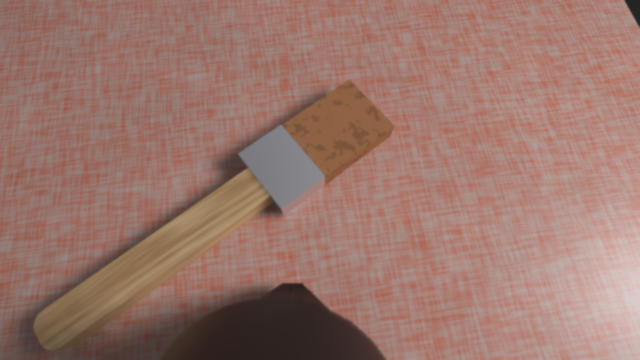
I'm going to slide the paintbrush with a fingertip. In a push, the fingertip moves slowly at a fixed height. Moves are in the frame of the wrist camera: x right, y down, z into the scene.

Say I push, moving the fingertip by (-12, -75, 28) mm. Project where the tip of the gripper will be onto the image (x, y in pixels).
(273, 128)

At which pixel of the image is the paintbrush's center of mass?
(251, 192)

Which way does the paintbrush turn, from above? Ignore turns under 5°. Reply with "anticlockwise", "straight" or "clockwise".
anticlockwise
